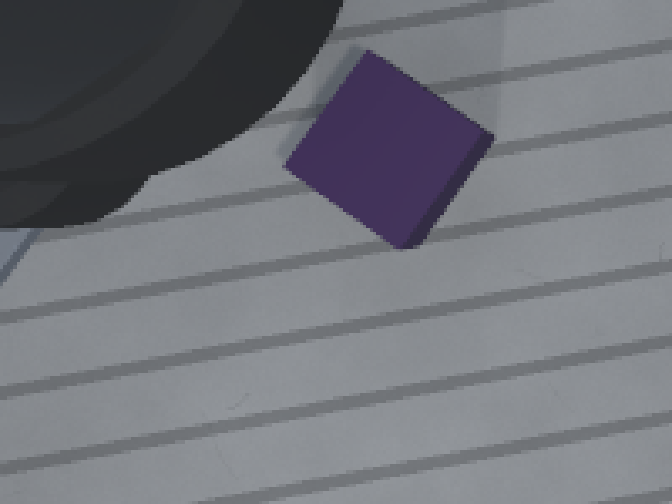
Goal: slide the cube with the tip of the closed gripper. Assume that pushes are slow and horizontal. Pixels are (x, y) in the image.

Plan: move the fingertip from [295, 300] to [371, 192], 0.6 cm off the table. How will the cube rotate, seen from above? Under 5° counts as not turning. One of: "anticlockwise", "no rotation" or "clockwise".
no rotation
